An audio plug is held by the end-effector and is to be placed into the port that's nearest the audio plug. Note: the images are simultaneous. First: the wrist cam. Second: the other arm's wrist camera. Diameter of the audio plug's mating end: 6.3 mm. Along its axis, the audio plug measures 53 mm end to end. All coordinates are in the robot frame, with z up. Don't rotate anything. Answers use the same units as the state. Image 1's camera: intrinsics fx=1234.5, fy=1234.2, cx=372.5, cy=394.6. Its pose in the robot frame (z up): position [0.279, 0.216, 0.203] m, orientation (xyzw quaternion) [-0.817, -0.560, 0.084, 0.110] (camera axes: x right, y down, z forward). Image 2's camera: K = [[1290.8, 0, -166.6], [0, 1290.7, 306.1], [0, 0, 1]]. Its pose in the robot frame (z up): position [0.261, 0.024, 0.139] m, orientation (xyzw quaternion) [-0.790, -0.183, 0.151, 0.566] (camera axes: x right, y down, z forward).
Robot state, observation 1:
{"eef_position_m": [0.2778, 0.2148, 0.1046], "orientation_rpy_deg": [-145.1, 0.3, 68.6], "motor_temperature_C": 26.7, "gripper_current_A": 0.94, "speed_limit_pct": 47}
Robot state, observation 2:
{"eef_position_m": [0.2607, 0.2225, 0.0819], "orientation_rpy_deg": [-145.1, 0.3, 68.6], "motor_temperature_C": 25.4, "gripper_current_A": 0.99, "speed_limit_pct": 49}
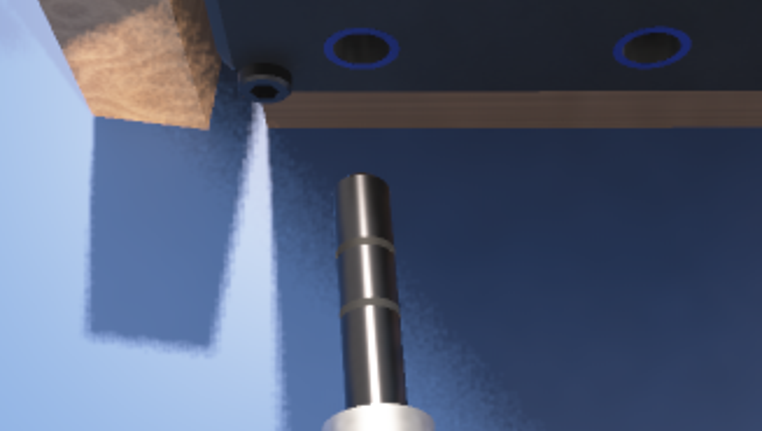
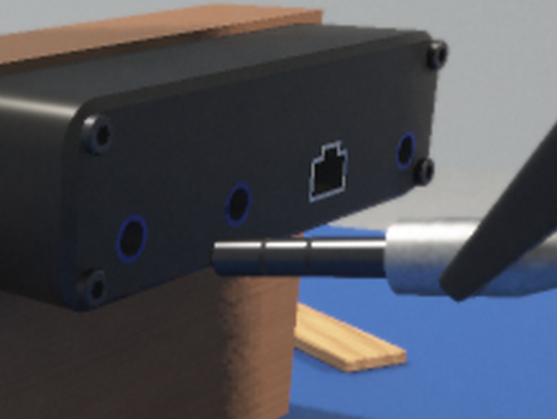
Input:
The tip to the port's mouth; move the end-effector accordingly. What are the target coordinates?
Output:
[0.2448, 0.2287, 0.0819]
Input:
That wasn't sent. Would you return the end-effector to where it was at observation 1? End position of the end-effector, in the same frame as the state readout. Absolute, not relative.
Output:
[0.2778, 0.2148, 0.1046]
